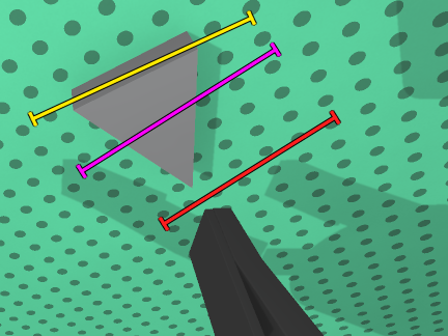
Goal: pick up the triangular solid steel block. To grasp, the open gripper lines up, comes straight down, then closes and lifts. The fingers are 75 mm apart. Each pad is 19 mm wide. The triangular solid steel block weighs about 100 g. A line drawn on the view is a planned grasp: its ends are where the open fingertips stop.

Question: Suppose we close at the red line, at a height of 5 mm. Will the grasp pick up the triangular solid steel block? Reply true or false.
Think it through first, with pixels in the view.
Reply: Open fingertips: (163, 223) and (335, 117)
Way in: clear.
Between the pads: nothing. They close 7 mm to the side of it.
Answer: false
